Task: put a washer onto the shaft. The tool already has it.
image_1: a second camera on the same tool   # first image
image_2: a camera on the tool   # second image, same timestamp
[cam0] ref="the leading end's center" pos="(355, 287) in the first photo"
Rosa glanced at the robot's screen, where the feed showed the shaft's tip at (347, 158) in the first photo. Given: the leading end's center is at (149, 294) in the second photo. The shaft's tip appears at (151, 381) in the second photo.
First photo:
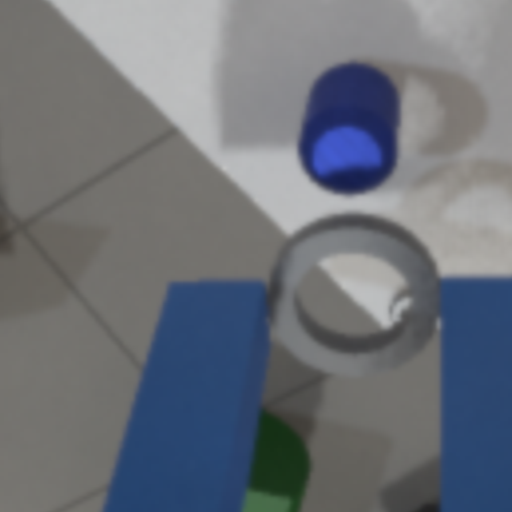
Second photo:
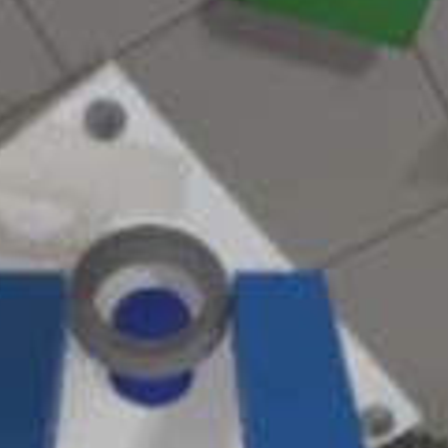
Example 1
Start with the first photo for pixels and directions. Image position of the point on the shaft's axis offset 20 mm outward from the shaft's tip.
(336, 241)
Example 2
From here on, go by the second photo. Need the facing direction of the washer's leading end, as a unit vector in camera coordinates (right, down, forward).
[0.00, -0.47, 0.88]
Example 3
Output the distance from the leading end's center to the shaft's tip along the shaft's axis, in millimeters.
3.1
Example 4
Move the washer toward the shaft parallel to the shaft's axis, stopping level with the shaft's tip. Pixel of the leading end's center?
(149, 282)
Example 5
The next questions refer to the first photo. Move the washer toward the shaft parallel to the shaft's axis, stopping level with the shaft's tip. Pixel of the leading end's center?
(356, 274)
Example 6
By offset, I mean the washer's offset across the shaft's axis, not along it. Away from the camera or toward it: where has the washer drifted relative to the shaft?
Away from it
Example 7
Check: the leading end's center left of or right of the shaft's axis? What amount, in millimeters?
2.7 mm right
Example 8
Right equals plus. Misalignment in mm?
2.7 mm
